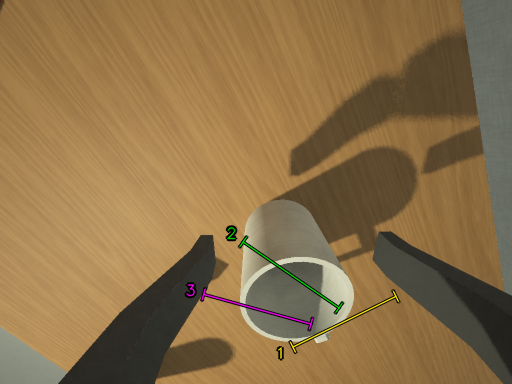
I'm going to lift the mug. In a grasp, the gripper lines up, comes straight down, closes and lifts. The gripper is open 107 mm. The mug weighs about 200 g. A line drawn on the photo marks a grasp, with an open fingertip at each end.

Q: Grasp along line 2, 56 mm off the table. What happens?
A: It's held firmly, and lifts cleanly.
